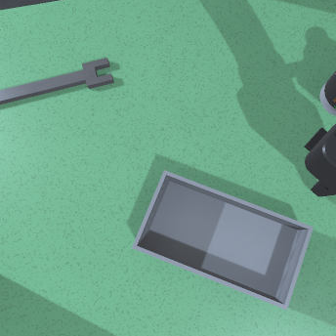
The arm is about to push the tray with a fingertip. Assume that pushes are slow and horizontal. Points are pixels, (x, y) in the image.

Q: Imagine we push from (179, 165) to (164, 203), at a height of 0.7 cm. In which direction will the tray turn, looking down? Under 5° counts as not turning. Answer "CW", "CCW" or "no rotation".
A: CCW
